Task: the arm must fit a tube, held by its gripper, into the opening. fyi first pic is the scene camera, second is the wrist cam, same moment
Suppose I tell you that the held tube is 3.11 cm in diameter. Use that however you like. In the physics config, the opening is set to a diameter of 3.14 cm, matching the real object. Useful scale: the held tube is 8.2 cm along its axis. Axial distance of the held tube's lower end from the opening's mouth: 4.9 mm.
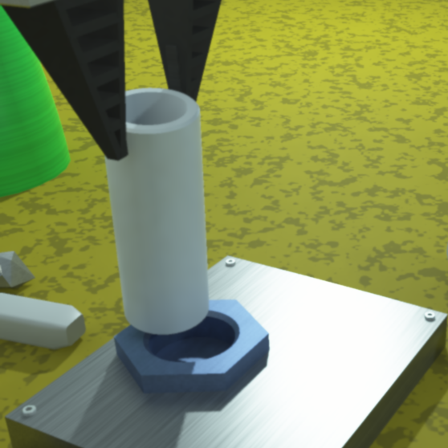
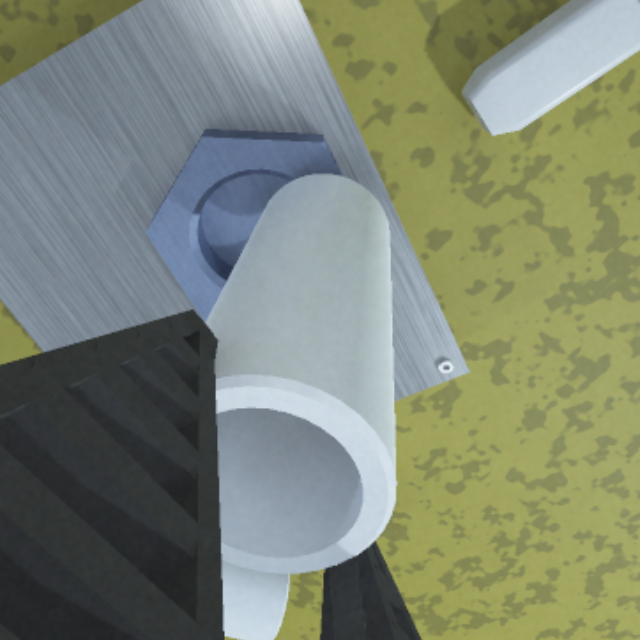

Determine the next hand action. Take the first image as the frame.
Swing the tube's rear end 8° away from the camera, pivoting on its tip. Shift the tube 0.77 cm right and 1.35 cm towards the camera. Then push it straight in.
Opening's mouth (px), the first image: (191, 334)
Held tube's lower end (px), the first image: (167, 307)
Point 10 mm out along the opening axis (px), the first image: (189, 311)
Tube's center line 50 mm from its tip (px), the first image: (157, 193)
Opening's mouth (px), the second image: (259, 237)
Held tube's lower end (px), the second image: (323, 237)
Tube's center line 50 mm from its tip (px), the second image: (297, 347)
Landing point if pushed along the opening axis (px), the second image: (322, 229)
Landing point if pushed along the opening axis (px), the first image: (168, 318)
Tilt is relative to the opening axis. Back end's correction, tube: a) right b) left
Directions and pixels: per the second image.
a
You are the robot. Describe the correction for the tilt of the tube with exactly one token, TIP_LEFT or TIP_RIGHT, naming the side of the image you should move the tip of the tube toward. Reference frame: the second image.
TIP_LEFT
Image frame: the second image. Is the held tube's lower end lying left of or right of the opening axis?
Right
